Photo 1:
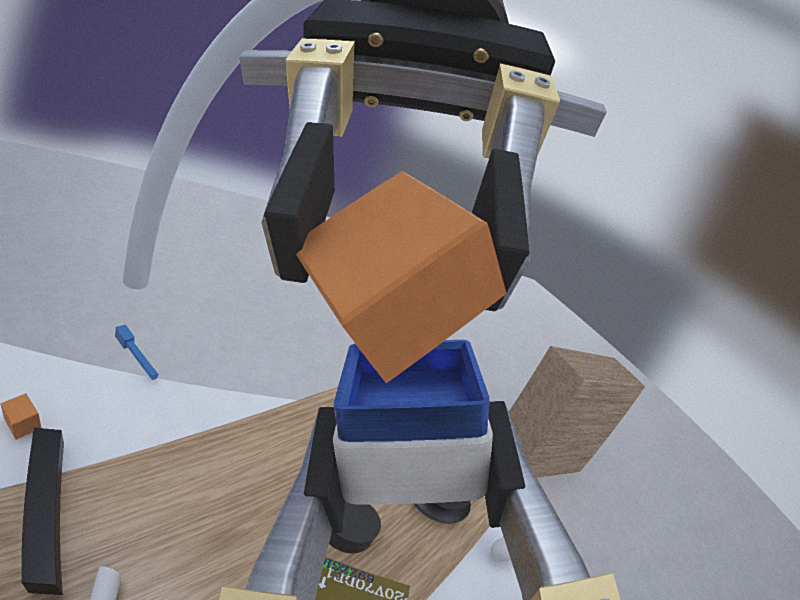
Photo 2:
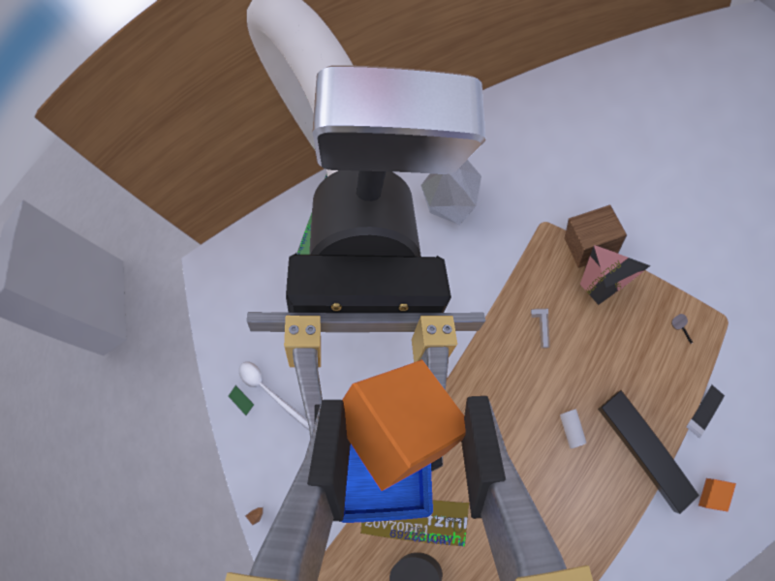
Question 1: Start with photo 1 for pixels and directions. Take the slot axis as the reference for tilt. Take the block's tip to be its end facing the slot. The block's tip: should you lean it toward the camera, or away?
toward
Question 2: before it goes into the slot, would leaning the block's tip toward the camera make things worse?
no
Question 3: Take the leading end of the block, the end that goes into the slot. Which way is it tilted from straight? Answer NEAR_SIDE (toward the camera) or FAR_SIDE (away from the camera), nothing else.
FAR_SIDE
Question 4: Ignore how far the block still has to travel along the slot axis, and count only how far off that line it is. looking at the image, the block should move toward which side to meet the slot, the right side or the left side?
the left side
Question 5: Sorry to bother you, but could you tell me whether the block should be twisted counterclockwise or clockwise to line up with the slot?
Clockwise
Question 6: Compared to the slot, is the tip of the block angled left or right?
Right.
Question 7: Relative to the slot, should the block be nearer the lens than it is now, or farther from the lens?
Farther
